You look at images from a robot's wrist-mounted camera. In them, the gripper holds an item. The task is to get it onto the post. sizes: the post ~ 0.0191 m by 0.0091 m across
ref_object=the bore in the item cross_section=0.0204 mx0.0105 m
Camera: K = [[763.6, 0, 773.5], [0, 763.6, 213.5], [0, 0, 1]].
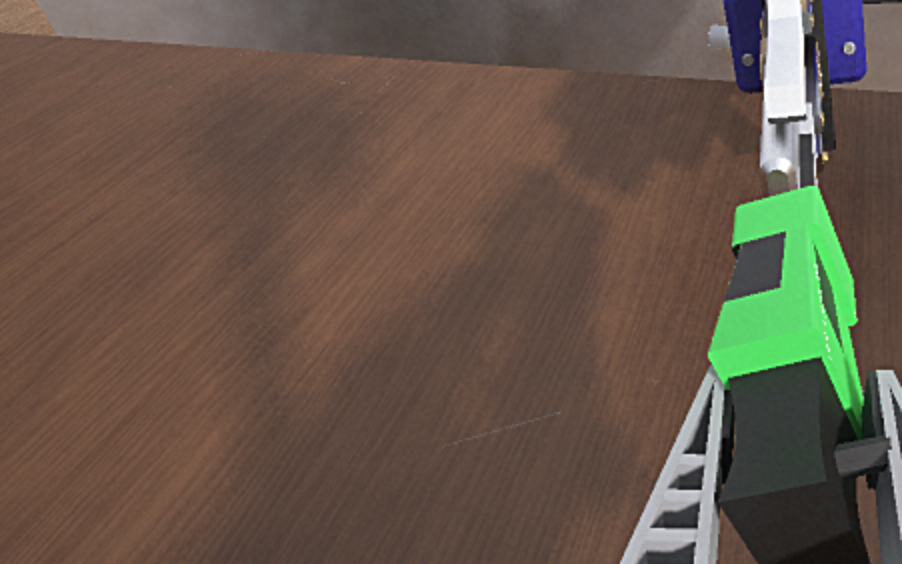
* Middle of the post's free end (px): (779, 194)
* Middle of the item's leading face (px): (796, 245)
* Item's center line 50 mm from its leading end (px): (798, 436)
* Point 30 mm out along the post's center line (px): (778, 272)
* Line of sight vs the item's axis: 38 degrees
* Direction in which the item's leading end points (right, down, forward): [0.02, -0.59, 0.81]

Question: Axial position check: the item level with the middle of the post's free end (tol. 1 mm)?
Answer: No
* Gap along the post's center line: 28 mm
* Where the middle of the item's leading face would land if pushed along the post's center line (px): (795, 173)

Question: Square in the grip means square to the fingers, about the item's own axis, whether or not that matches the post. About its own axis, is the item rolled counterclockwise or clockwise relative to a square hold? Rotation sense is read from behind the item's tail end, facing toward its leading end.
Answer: Counterclockwise

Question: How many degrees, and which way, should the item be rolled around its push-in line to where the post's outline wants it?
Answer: 12° clockwise.

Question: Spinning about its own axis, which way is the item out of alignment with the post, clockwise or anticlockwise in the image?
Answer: It's out anticlockwise.

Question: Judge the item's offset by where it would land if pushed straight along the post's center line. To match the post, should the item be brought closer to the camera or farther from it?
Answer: Farther

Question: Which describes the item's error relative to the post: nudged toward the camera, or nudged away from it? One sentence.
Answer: It's nudged toward the camera.

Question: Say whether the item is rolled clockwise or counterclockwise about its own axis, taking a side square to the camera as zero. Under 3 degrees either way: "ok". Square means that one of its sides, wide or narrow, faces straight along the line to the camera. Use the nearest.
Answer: Counterclockwise
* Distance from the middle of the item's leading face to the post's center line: 7 mm
